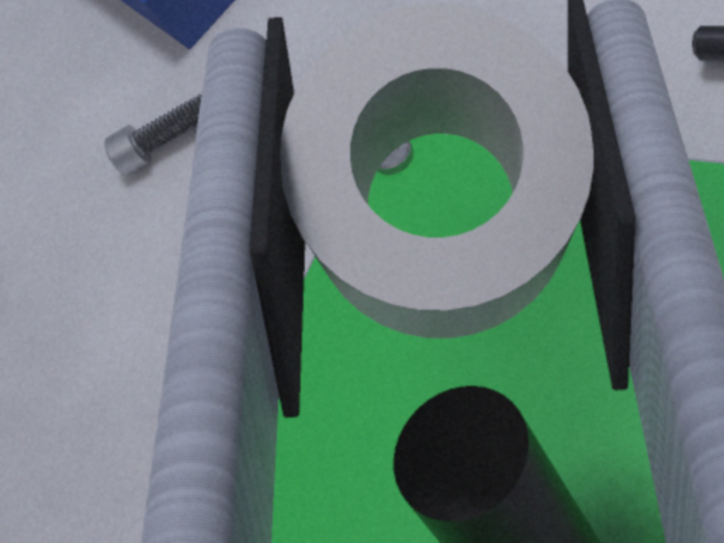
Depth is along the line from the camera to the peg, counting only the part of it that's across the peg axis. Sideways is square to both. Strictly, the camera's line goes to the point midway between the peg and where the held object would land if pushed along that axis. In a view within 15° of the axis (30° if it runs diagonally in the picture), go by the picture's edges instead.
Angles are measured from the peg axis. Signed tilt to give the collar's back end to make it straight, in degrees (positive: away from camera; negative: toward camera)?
+31°

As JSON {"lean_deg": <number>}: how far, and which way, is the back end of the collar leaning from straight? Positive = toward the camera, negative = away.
{"lean_deg": 31}

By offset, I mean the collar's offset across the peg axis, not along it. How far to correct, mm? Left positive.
10.2 mm

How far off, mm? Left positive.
-10.2 mm

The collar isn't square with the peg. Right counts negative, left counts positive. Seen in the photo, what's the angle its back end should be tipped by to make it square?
3°

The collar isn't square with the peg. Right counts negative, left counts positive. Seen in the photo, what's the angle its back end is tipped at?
-3°

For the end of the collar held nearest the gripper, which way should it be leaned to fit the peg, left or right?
left

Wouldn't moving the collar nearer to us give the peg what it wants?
Yes

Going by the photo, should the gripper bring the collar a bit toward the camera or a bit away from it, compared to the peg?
A bit toward the camera, 14.6 mm.
